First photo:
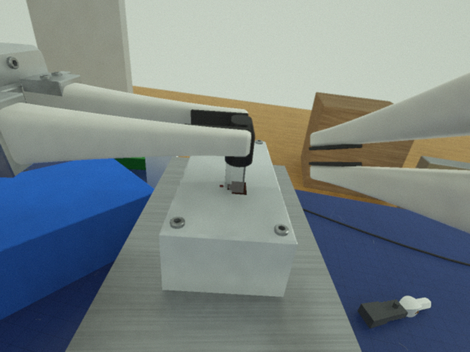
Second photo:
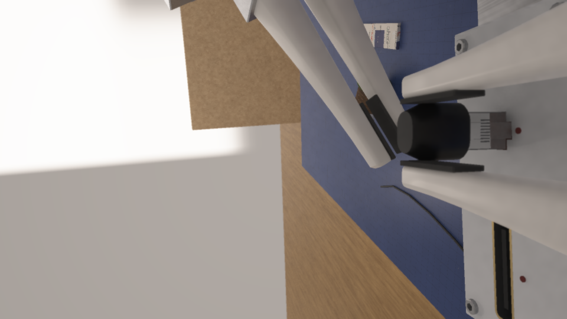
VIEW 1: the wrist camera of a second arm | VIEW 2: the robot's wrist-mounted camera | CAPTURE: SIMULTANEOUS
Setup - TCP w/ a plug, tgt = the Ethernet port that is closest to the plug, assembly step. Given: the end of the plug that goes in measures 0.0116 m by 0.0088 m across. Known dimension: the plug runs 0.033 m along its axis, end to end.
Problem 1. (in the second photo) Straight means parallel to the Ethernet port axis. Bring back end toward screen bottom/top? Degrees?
Toward screen bottom, 3°
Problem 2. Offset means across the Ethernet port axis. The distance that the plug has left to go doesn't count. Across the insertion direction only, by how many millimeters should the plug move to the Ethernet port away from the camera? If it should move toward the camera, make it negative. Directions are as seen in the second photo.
+1.6 mm
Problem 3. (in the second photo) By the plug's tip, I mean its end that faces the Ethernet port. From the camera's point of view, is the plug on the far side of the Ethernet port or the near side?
The near side
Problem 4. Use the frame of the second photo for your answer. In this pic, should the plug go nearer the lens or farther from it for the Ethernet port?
Farther
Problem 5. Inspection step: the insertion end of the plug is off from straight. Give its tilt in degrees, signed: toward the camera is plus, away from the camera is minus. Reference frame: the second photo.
-2°
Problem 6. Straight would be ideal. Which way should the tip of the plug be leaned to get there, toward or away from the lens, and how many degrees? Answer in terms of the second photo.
Toward the lens, 2°
